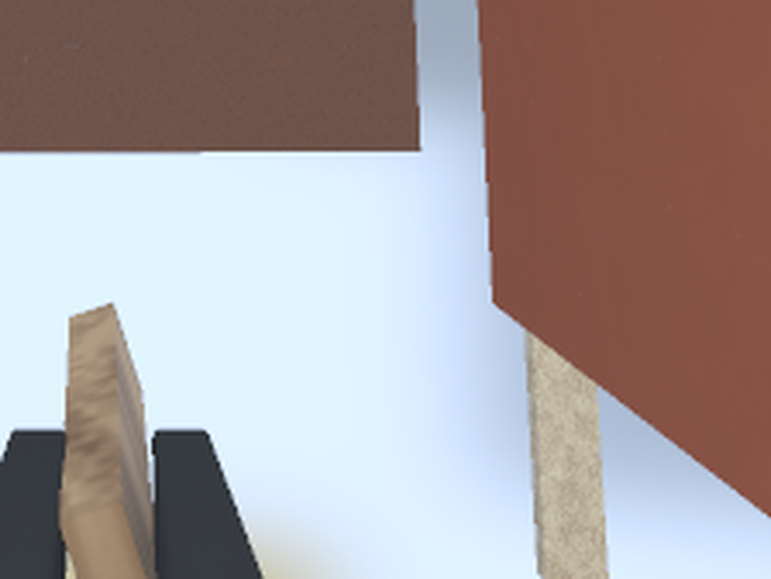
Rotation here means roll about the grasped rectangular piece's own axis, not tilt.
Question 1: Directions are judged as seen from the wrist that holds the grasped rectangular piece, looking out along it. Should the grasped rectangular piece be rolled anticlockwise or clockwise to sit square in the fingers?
clockwise

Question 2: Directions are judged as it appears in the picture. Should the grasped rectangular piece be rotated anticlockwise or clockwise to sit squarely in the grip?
clockwise
